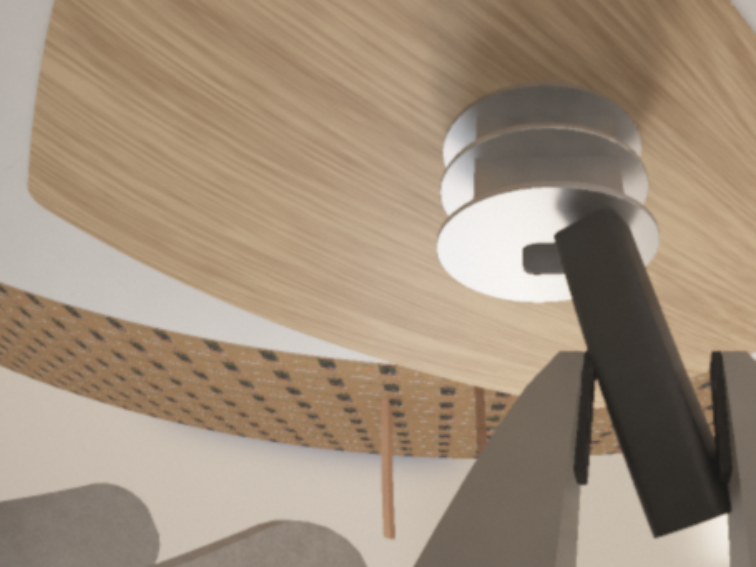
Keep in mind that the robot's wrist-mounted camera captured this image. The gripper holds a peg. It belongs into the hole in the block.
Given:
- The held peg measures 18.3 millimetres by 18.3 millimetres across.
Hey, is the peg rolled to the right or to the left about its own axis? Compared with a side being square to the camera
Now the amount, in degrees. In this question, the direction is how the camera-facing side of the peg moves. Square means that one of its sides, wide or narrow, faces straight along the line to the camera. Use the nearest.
Left, 15°
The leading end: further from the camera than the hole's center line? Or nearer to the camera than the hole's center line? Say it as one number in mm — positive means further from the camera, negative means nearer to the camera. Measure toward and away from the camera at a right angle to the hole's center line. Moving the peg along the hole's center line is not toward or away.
-16.6
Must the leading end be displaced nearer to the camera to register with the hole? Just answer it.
No
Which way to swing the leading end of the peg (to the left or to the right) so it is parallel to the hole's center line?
Right
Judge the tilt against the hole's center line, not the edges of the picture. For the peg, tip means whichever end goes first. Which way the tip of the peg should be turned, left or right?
It should be turned to the right.
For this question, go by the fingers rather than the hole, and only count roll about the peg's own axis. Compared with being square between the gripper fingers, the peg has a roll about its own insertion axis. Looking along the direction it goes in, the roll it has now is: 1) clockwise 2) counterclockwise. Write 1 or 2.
2
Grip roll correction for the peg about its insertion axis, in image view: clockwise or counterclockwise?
clockwise
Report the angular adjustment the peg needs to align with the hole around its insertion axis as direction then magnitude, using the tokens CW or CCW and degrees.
CW 30
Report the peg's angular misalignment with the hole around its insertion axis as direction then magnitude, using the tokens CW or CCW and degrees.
CCW 30
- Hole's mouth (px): (555, 259)
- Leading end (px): (592, 233)
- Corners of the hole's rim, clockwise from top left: (521, 242), (592, 240), (587, 273), (522, 276)
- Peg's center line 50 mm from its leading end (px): (654, 406)
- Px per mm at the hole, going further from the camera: 1.6
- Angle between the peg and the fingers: 27°
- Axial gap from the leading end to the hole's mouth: 2.4 mm
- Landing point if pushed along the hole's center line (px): (591, 225)
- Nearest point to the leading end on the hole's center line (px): (556, 266)
